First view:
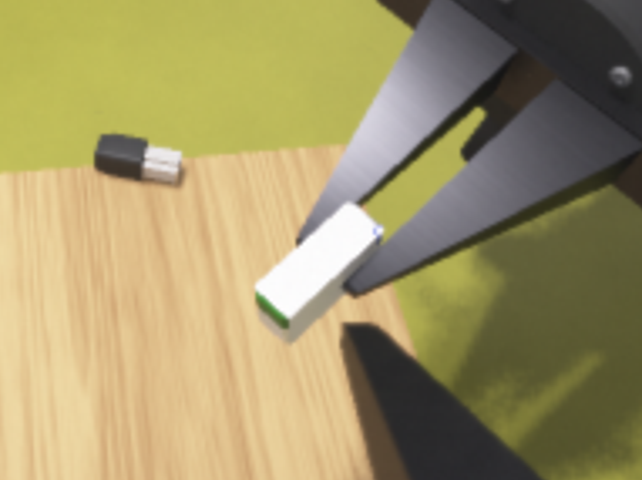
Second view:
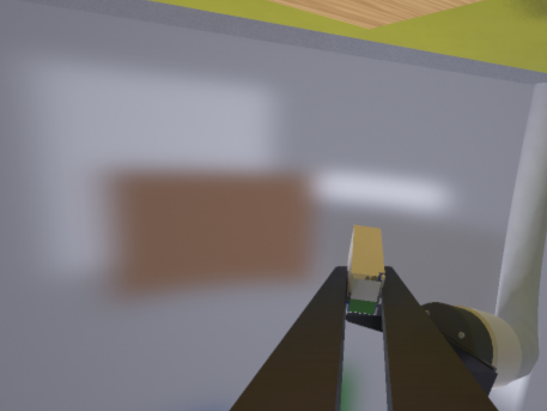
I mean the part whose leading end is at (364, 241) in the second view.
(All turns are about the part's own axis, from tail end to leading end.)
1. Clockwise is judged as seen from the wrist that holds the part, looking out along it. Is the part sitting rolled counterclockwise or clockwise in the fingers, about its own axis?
Clockwise
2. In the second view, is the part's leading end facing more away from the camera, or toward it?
Away
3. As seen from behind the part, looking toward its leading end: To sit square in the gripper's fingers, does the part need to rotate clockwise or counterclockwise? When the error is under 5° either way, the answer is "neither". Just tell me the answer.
Counterclockwise
